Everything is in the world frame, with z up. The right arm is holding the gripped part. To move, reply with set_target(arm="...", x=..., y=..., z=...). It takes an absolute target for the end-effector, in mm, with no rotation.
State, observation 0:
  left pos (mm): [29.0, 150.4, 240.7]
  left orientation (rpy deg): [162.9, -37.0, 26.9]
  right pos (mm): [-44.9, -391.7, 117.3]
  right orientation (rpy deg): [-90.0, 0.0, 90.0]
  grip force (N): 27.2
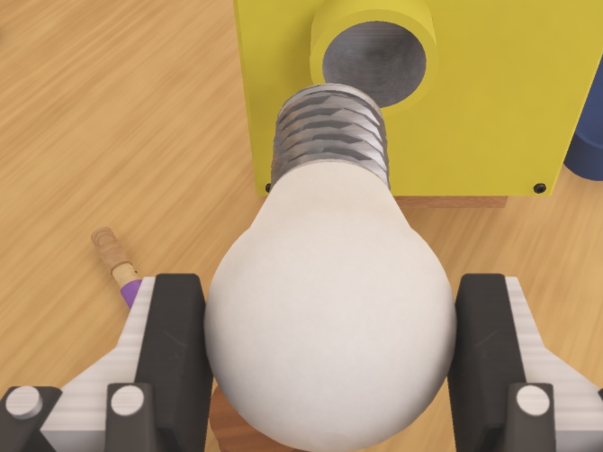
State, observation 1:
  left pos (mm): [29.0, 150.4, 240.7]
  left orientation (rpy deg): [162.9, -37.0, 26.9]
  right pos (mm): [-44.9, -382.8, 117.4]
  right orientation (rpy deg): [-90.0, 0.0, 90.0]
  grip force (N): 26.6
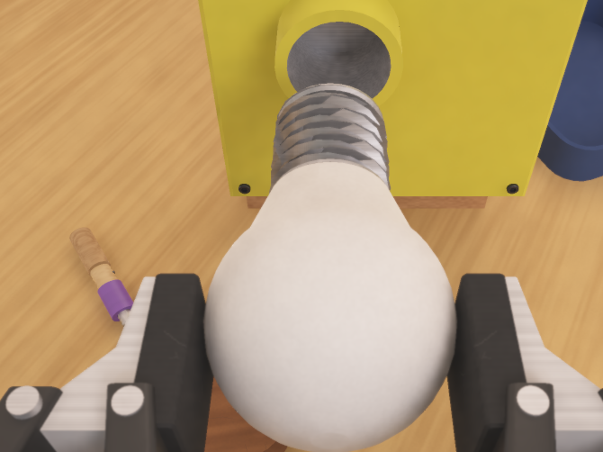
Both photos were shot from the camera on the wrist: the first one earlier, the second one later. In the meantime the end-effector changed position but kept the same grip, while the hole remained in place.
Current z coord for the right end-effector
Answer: 117.4

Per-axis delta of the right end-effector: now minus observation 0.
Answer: [0.0, 8.9, 0.1]

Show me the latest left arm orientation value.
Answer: [162.9, -37.0, 26.9]
